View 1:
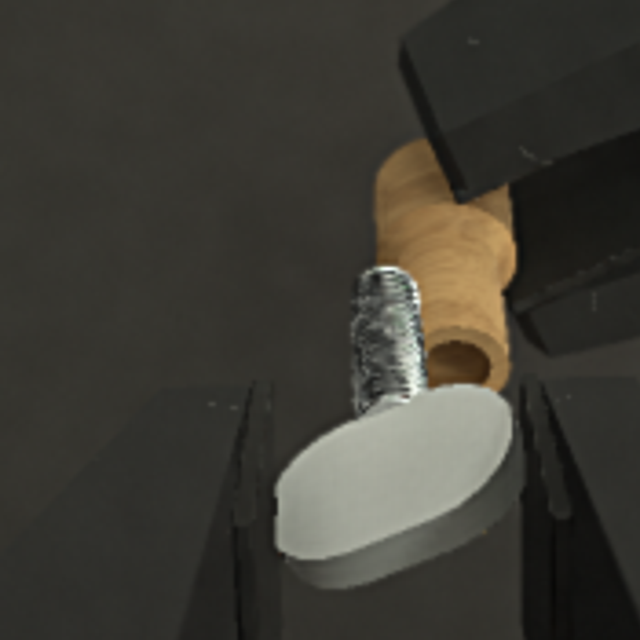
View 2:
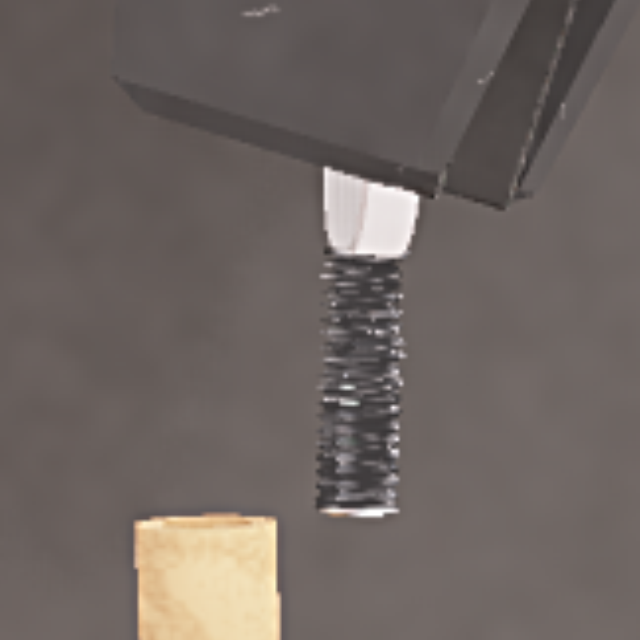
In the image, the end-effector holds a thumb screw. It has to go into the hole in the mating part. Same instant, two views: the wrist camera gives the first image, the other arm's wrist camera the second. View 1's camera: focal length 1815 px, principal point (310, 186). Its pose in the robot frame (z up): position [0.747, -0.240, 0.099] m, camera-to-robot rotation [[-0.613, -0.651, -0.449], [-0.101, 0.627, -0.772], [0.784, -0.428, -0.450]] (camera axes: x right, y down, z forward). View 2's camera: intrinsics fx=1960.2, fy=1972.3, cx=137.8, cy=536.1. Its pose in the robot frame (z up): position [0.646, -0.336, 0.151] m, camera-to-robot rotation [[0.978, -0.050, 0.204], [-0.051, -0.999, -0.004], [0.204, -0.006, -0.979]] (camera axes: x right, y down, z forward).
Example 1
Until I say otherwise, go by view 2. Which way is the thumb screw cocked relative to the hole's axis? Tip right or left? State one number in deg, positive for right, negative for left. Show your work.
Tip at (356, 510)
10 mm back along its center line: (362, 336)
If it were straight, that would be at (353, 336)
The difference has a component of 9.0 px right
At about 17.51 px/mm, that's 9.0 / 17.51 = 0.5 mm
Its tail end leans asin(0.5 / 10) = 3° that way, so its tip points left
=> -3
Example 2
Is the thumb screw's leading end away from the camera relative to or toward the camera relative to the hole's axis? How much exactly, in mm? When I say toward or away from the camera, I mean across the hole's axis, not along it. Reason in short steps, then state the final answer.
View 2: tip at (356, 510), hole at (206, 522)
View 1: tip at (384, 293), hole at (454, 368)
Let g be the gap along the axis, d the offset away from view 2's camera, and s the offset to the right in view 2
s ≈ 8.6 mm
In view 2 it looks 0.5 mm out along the axis: 0.99 g + 0.11 d = 0.5
In view 1 it looks -4.5 mm across the axis (right is positive): -0.96 d - 0.27 s = -4.5
Solving: g = 0.3 mm, d = 2.3 mm
=> Away, 2.3 mm
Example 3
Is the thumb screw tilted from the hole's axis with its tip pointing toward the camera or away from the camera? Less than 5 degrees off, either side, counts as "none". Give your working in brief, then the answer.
If it were straight, the thumb screw would be seen about 84° from end-on
It's seen about 82° from end-on
Its tail end leans 84 - 82 = 2° toward the camera, so its tip points away from the camera
=> none
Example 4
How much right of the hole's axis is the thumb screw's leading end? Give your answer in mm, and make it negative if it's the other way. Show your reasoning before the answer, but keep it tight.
Tip at (356, 510), hole at (206, 522)
Gap along the axis ≈ 0.3 mm
Pushed straight in, it lands at (356, 515)
Its miss has a component of 150.2 px right
Scale that way ≈ 17.37 px/mm
Offset = 150.2 / 17.37 = 8.6 mm
=> 8.6
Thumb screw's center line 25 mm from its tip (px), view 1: (401, 536)
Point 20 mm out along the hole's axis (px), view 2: (197, 166)
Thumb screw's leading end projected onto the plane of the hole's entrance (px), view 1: (384, 290)
